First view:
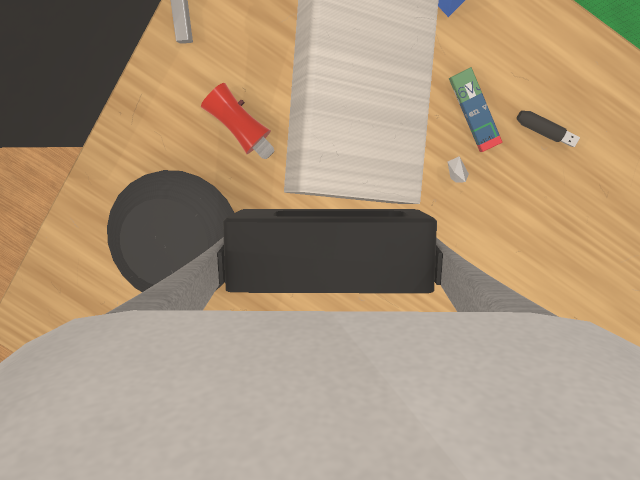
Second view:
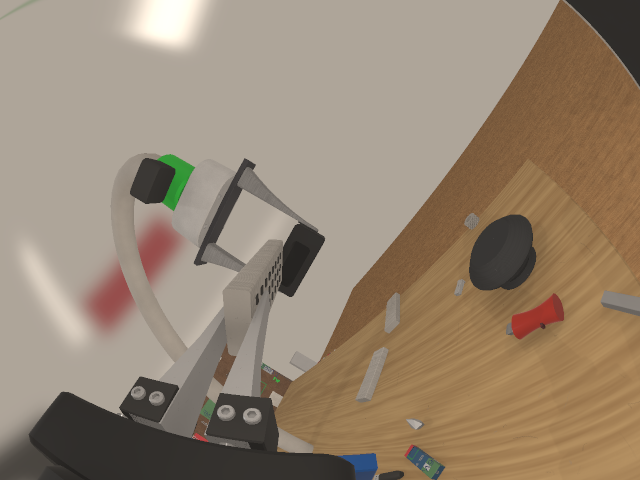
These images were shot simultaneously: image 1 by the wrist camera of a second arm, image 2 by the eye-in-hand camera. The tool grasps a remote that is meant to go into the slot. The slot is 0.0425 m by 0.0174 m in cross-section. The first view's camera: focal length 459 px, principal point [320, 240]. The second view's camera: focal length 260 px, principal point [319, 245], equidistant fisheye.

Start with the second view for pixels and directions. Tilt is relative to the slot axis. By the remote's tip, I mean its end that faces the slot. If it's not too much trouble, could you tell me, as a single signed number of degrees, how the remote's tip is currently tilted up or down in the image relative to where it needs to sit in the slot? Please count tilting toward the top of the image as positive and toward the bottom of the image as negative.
+7°
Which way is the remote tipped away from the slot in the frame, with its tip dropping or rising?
rising
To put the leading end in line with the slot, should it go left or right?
right
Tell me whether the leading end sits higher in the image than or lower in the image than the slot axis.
higher
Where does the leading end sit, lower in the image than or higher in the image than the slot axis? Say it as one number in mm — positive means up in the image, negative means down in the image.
4.1
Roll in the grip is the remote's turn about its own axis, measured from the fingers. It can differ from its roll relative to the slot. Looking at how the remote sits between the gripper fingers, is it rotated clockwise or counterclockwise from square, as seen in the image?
Clockwise
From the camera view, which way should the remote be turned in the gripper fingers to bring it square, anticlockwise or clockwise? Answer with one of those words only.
anticlockwise
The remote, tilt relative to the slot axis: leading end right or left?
left
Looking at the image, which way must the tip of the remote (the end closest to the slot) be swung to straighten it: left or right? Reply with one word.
right
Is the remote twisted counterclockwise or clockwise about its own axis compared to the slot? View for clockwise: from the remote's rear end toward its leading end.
counterclockwise
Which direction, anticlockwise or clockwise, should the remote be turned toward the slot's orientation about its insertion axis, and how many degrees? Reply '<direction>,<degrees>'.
clockwise,25
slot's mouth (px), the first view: [339, 213]
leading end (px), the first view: [353, 198]
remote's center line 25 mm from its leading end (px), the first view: [360, 110]
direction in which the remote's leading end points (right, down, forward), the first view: [-0.08, 1.00, 0.05]
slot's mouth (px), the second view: [291, 264]
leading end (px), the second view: [274, 260]
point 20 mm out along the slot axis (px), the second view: [287, 268]
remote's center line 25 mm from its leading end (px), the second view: [269, 269]
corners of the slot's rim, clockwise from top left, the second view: [294, 239], [311, 249], [289, 288], [272, 279]
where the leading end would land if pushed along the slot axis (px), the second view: [276, 259]
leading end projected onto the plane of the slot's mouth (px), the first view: [353, 218]
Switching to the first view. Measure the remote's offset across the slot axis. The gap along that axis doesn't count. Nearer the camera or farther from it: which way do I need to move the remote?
Farther from it.
